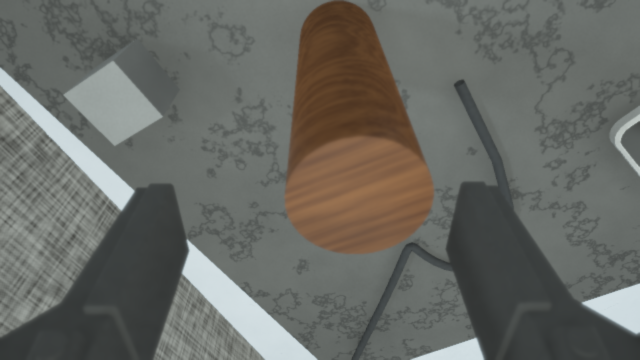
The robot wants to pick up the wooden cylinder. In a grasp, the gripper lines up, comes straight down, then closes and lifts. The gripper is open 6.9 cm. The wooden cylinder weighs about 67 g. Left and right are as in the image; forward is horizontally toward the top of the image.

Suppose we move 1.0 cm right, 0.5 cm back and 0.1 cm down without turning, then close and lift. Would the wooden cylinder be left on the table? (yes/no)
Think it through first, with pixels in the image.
Open fingertips: [226, 228] and [486, 227]
Their height above the table: 11.2 cm
Way in: clear.
The fingers overlap it by 0.7 cm from their tips.
Width at the pads: 3.3 cm
Once gripped, the pads press on it about 10° from head-on.
Weight: about 67 g
Center of mass: [344, 94], 1.1 cm horizontally from the middle of where it's gripped
The pads can hold that.
Answer: no

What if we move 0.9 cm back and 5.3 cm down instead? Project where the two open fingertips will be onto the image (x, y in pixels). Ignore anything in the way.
[223, 142] and [410, 141]

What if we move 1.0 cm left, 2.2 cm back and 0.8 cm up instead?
[152, 300] and [406, 298]

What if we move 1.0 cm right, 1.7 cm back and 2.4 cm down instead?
[242, 209] and [455, 208]

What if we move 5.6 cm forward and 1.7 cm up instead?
[82, 5] and [549, 4]
